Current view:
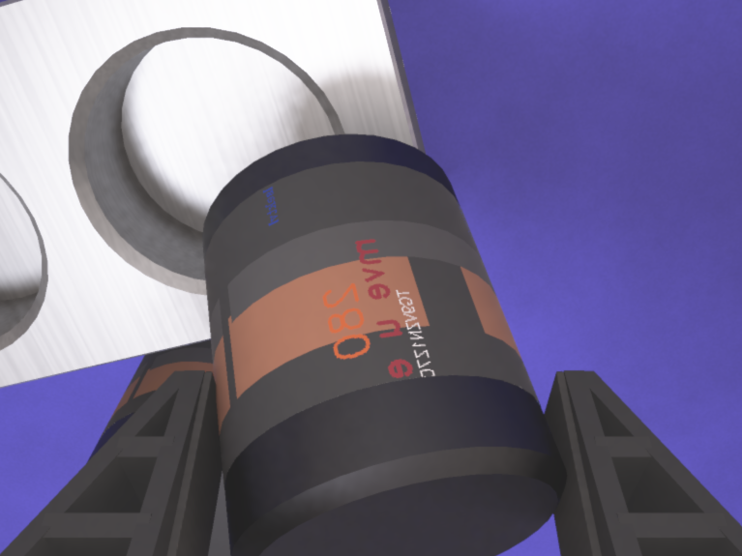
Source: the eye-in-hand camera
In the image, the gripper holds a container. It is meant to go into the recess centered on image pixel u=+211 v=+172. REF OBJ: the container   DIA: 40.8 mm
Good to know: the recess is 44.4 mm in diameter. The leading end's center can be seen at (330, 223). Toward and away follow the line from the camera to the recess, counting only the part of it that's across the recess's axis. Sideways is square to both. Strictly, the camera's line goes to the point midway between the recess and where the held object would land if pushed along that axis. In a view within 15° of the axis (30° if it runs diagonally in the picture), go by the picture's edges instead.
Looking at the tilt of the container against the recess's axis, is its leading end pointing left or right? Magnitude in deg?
left, 22°

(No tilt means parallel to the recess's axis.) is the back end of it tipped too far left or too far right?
right

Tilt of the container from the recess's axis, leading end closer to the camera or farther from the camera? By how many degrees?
closer, 18°

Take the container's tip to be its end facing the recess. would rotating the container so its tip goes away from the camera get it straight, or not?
yes
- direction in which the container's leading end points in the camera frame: [-0.22, -0.75, 0.62]
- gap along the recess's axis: 9.9 mm
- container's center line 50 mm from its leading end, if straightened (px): (297, 416)
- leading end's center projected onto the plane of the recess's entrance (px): (334, 201)
